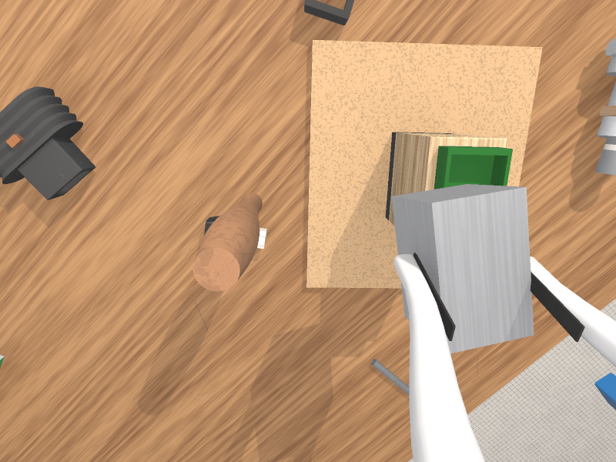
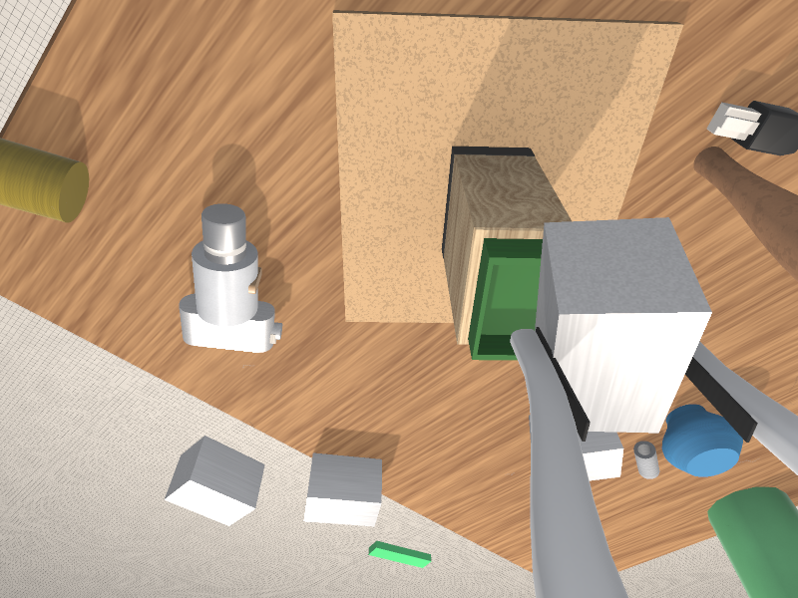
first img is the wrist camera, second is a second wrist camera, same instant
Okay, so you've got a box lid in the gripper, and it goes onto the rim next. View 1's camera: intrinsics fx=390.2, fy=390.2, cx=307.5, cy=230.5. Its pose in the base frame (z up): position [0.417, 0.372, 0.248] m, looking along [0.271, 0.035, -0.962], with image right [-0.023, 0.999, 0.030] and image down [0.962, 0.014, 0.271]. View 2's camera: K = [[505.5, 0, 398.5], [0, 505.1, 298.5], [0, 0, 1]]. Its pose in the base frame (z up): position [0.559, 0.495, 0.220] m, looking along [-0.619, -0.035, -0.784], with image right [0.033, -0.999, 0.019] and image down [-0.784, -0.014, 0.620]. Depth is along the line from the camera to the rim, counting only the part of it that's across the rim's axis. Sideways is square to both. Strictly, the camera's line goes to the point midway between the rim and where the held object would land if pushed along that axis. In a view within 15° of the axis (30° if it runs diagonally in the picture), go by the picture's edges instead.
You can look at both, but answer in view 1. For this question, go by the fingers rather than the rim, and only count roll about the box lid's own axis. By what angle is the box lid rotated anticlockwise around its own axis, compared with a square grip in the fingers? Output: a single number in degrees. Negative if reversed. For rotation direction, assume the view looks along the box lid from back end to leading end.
+10

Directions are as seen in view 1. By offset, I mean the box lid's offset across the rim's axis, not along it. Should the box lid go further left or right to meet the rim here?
right

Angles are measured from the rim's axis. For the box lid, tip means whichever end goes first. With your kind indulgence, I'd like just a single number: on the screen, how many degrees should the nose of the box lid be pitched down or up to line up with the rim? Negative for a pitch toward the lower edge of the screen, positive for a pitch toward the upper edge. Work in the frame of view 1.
+7°

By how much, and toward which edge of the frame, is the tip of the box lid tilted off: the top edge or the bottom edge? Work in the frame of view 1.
7° toward the bottom edge

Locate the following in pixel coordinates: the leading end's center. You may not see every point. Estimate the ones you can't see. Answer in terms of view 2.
(592, 286)

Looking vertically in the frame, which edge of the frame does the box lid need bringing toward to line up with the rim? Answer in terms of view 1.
The top edge

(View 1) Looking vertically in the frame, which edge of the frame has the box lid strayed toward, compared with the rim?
The bottom edge

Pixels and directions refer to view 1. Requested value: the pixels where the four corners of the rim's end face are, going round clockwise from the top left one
(448, 147), (512, 148), (495, 253), (436, 252)

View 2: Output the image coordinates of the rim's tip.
(518, 313)

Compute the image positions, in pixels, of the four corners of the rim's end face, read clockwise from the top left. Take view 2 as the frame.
(489, 257), (573, 259), (543, 360), (471, 359)

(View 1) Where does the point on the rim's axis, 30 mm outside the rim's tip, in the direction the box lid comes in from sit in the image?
(510, 220)

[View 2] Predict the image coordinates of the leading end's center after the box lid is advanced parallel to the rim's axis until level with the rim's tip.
(583, 269)

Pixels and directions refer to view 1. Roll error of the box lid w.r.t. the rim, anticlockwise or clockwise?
Anticlockwise

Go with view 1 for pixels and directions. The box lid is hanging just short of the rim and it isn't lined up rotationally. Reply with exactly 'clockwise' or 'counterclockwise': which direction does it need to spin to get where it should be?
clockwise

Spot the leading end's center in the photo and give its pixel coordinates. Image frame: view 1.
(435, 251)

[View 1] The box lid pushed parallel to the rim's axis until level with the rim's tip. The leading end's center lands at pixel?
(427, 244)

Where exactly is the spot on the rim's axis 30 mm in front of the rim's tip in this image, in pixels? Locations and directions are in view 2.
(539, 378)

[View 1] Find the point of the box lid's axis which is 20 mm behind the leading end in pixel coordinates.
(460, 262)

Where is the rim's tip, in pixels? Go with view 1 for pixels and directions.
(473, 202)

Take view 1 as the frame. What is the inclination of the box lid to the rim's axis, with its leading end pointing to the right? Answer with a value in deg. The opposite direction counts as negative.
-7

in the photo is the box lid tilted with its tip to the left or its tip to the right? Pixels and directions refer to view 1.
left
